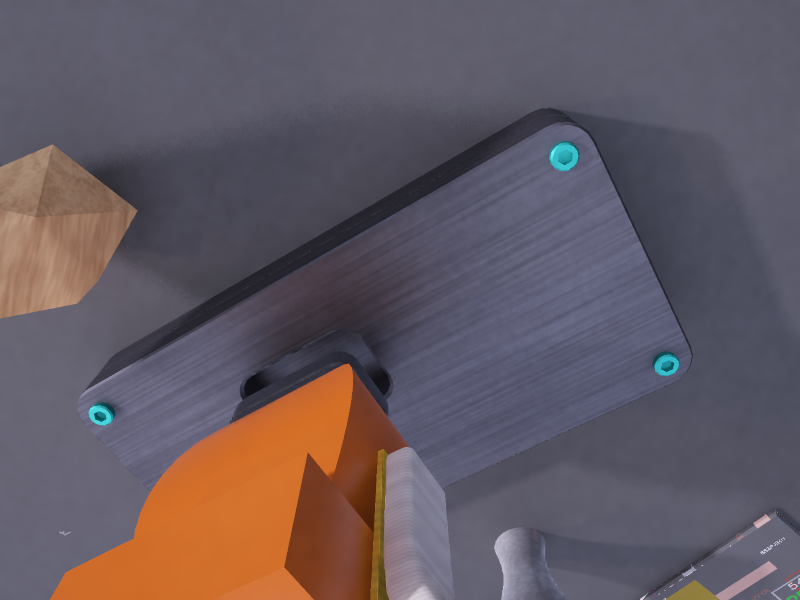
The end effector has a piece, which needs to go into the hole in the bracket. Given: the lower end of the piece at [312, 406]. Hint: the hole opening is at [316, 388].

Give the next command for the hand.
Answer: It's lined up and straight, so push it straight in.
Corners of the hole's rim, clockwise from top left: [235, 386], [350, 324], [397, 391], [285, 447]
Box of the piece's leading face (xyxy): [233, 344, 391, 463]
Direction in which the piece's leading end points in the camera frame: [0.00, -0.42, 0.91]
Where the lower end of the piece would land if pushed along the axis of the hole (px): [316, 388]
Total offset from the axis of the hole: 0.0 mm
